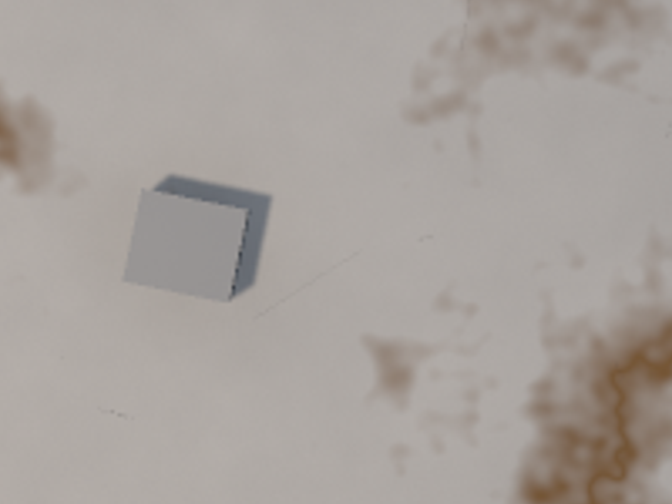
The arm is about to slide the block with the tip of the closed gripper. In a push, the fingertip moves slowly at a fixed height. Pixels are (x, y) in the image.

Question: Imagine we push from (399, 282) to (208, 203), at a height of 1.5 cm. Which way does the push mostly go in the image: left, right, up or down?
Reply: left

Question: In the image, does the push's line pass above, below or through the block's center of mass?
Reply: Above it

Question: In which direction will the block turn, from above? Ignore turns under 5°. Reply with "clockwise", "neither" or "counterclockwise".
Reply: counterclockwise
